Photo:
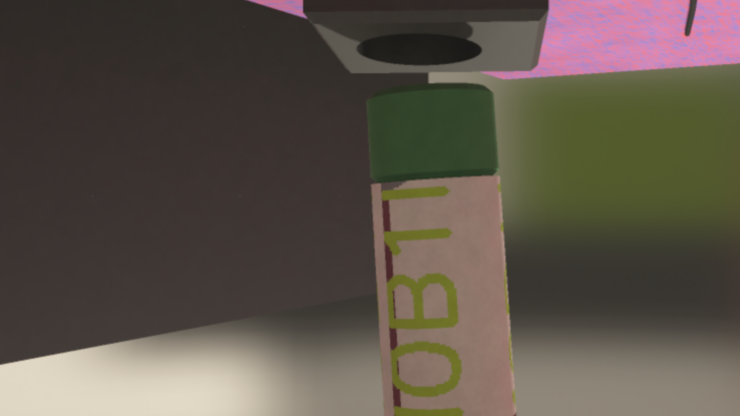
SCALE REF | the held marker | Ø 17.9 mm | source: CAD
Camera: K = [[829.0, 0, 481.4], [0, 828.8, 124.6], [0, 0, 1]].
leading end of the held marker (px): x=429, y=91
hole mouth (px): x=419, y=50
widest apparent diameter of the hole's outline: 125 px
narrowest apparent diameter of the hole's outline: 32 px
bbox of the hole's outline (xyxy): [356, 33, 481, 65]
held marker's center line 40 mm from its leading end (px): x=448, y=380
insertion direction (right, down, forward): [-0.01, -0.99, 0.17]
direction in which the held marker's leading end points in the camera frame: [-0.07, -0.99, 0.09]
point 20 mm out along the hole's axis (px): x=418, y=186
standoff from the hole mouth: 6.8 mm
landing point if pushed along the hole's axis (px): x=430, y=44
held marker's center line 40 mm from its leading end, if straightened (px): x=429, y=385
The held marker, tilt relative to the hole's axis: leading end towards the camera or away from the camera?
towards
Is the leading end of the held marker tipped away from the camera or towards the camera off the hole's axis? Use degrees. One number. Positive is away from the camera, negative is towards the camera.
-4
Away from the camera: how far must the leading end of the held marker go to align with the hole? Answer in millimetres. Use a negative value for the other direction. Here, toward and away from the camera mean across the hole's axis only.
3.7
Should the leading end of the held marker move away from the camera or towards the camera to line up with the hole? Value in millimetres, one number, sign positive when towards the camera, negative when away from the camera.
-3.7
